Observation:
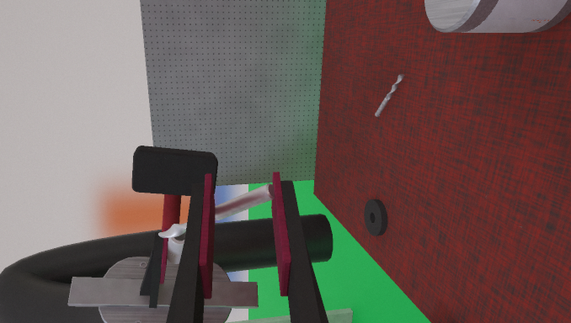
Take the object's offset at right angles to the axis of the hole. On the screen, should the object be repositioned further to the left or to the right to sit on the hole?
It should be repositioned further to the right.

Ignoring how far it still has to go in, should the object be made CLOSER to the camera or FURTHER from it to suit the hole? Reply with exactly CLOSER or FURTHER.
FURTHER

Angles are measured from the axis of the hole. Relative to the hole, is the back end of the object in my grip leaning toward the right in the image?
Yes
